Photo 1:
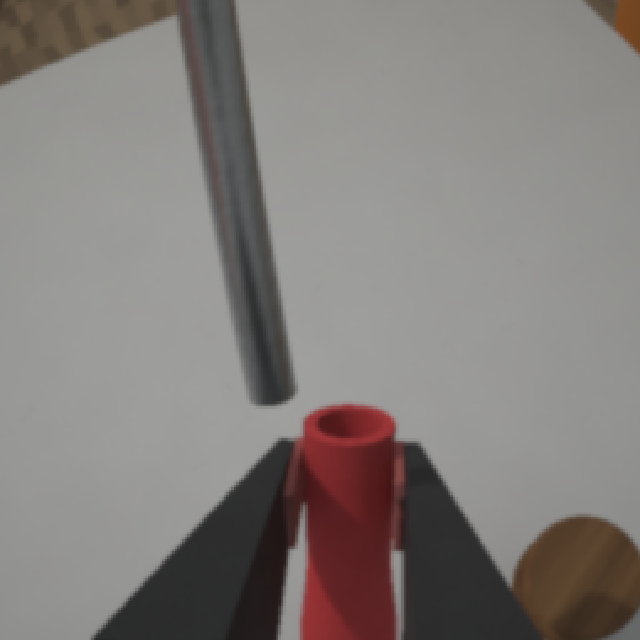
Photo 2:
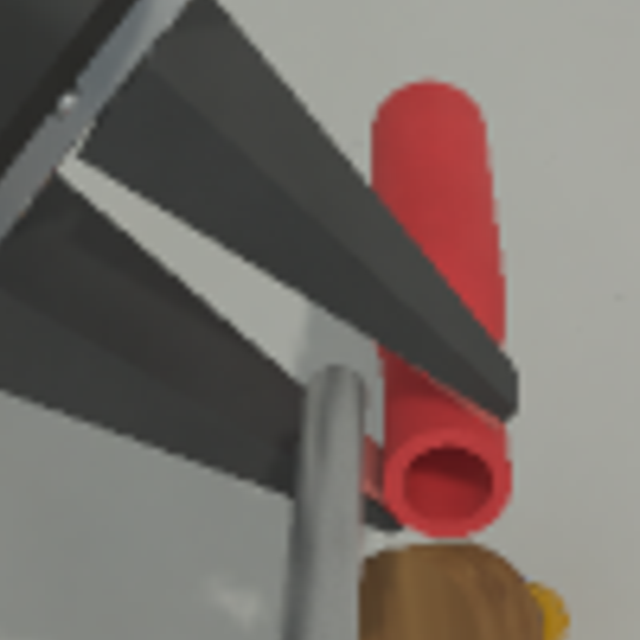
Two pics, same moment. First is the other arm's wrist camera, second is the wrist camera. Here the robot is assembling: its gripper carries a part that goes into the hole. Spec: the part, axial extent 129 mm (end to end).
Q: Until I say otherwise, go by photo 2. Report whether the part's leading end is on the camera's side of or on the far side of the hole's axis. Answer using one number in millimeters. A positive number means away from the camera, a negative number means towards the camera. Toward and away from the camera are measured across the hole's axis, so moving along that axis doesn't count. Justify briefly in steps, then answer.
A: Photo 2: tip at (336, 393), hole at (447, 485)
Photo 1: tip at (272, 393), hole at (349, 423)
Let g be the gap along the axis, d the offset away from photo 2's camera, and s the offset to the right in photo 2
s ≈ -15.2 mm
In photo 2 it looks -12.8 mm out along the axis: 0.54 g + 0.84 d + 0.04 s = -12.8
In photo 1 it looks 4.6 mm out along the axis: 0.9 g + 0.26 d + 0.35 s = 4.6
Solving: g = 18.7 mm, d = -26.5 mm
So: -26.5

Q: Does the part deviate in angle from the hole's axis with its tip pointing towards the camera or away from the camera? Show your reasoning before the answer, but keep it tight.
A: If it were straight, the part would be seen about 30° from end-on
It's seen about 21° from end-on
Its rear end leans 30 - 21 = 9° towards the camera, so its tip points away from the camera
So: away
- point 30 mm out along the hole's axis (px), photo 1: (350, 279)
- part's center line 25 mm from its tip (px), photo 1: (244, 244)
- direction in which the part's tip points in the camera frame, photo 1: [0.10, 0.87, 0.47]
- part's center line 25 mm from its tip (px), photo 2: (330, 466)
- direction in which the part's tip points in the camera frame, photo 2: [-0.02, -0.46, 0.89]
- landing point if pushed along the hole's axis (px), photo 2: (339, 325)
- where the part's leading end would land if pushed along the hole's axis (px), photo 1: (277, 495)
